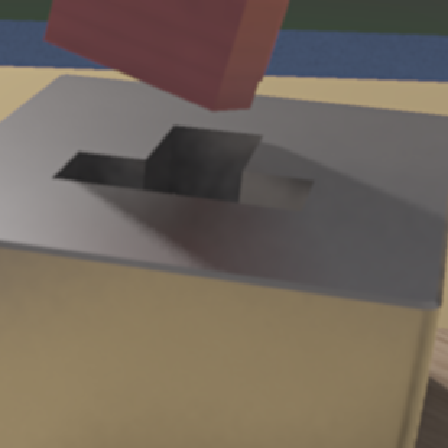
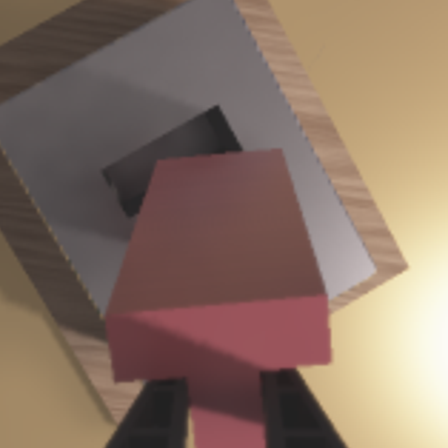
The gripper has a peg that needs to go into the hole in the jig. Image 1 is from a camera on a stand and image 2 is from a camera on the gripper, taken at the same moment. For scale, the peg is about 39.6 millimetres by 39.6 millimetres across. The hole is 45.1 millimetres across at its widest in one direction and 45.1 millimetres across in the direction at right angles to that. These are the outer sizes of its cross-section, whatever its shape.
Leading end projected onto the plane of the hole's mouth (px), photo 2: (220, 209)
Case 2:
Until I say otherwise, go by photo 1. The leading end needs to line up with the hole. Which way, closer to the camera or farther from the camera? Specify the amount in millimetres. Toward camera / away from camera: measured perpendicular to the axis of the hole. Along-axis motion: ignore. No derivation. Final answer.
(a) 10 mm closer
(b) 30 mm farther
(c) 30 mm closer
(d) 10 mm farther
a
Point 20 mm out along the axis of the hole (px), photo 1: (208, 54)
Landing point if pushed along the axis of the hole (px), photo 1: (176, 144)
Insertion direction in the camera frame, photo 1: [-0.03, 0.89, 0.46]
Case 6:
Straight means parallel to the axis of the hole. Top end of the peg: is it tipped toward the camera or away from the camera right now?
away
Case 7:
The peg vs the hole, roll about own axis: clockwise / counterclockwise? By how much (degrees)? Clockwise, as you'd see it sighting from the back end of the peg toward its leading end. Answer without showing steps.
Clockwise, 23°
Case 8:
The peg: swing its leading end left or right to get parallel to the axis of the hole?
Right
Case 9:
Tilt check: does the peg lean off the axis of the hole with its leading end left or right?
Left
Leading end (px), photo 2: (225, 213)
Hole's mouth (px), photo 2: (192, 195)
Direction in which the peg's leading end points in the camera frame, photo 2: [0.01, -0.26, 0.97]
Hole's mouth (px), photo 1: (197, 159)
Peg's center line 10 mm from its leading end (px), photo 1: (198, 21)
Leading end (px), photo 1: (183, 73)
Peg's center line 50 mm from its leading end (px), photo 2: (225, 262)
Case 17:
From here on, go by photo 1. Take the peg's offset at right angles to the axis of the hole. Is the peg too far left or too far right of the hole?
left
